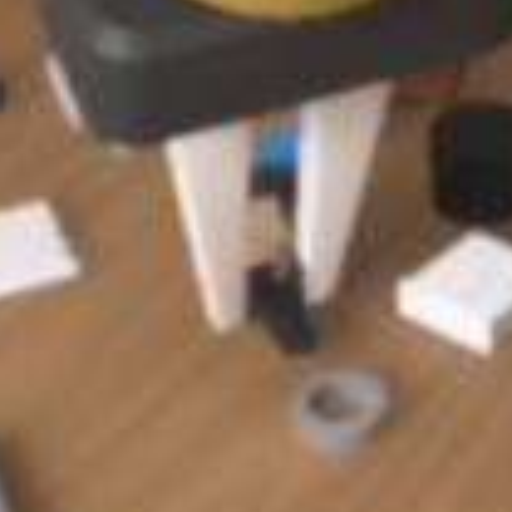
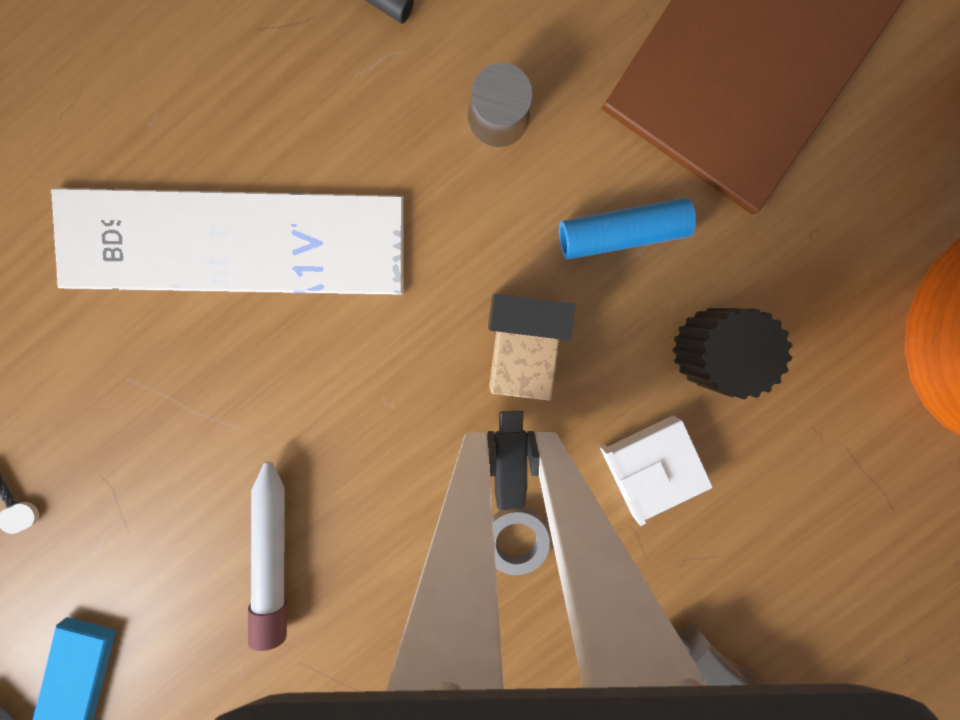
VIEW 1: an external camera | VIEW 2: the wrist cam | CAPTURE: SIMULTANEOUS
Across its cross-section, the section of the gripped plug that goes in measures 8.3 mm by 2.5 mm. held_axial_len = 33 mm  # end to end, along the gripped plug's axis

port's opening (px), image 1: (259, 268)
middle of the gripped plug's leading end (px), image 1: (255, 274)
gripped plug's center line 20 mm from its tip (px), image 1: (283, 318)
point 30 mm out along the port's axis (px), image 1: (286, 336)
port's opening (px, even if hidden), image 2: (519, 393)
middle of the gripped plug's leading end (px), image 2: (511, 411)
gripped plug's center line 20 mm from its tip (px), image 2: (510, 469)
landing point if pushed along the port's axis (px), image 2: (513, 394)
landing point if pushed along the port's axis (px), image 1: (250, 261)
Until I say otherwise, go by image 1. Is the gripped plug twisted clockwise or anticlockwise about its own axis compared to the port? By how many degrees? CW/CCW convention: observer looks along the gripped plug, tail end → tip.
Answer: Can't tell exactly from this view: probably between 21° clockwise and 23° anticlockwise. I'd look again from closer, or from another side.
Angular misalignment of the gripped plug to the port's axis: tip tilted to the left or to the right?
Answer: left
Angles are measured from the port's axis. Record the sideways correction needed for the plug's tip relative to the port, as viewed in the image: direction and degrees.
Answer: Right, 7°
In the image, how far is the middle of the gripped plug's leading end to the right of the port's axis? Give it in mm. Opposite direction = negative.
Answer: -1
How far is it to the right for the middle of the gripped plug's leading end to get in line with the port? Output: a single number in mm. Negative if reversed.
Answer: 1
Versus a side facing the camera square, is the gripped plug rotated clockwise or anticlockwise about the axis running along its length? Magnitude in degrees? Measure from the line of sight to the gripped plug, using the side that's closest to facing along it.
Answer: Hard to tell from this view: somewhere between 73° clockwise and 29° clockwise. I'd look again from closer, or from another side.
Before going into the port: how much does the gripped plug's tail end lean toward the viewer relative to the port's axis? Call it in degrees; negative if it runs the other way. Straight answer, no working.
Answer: -2
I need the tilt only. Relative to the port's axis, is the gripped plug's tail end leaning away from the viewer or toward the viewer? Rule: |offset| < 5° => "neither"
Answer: neither
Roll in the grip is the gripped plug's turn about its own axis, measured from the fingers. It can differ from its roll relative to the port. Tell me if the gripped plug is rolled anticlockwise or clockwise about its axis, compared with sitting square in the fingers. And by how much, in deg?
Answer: Can't tell exactly from this view: probably between 40° clockwise and 4° anticlockwise. A closer look or another angle would help.
